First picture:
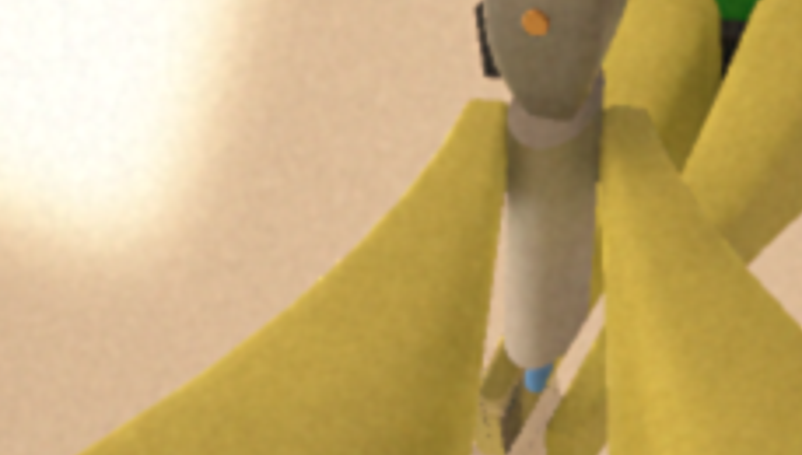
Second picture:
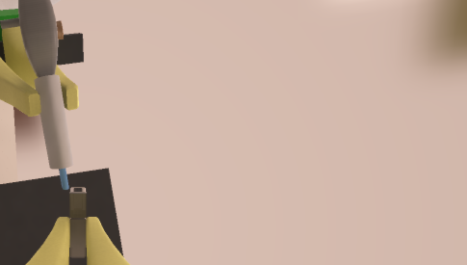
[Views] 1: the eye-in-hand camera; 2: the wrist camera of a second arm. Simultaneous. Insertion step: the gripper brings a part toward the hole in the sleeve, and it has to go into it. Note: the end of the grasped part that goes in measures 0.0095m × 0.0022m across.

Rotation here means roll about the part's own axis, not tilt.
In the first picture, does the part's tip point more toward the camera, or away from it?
Away
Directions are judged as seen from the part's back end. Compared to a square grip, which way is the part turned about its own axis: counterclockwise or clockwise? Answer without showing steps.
Clockwise
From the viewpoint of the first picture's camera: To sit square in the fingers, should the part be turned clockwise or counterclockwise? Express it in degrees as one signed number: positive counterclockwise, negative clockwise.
14
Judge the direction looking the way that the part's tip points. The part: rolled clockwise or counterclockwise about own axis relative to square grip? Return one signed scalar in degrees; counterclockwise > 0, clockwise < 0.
-14
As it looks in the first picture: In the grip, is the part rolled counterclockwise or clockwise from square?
Clockwise
